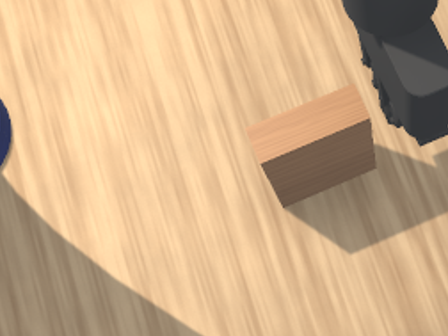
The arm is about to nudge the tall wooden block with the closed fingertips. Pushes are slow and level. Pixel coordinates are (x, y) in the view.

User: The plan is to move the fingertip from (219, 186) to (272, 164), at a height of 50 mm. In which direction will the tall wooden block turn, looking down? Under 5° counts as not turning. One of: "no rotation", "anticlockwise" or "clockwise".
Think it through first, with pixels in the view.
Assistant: In the view, it goes mostly right.
The center of mass is at (316, 150). Projected to the push's height, it's at (315, 146).
The push's line passes through the center of mass.
Pushing right, through the center of mass, slides it with almost no turn.
Answer: no rotation
